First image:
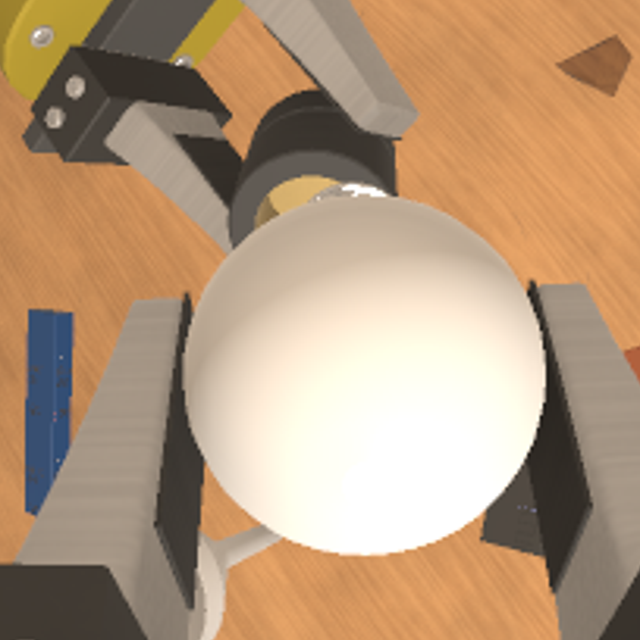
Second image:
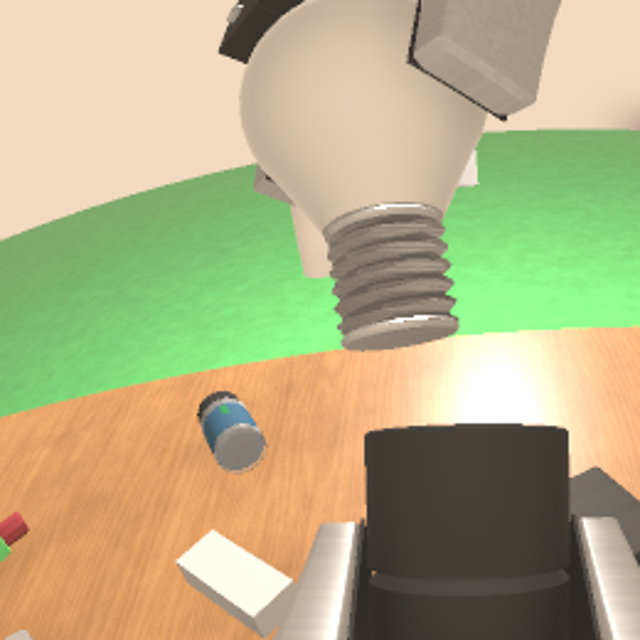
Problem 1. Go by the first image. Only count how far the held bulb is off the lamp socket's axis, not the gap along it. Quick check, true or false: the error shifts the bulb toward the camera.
True
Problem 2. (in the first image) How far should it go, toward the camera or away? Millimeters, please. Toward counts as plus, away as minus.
-6 mm
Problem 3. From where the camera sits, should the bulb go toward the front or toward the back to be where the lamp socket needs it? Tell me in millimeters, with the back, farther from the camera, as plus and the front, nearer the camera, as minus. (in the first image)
+6 mm
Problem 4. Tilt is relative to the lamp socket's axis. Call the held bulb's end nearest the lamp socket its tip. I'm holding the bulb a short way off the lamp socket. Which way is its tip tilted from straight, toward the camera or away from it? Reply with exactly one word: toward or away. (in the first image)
away
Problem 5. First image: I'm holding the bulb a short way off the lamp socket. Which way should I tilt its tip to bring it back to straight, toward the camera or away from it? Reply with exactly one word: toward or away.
toward
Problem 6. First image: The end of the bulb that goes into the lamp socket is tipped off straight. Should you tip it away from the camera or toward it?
toward
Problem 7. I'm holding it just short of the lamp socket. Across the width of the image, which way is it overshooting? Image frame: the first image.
To the right.
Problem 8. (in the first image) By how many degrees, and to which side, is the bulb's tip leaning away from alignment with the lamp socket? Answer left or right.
2 degrees, left
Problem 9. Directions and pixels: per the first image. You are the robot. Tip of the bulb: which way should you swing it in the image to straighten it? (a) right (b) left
a
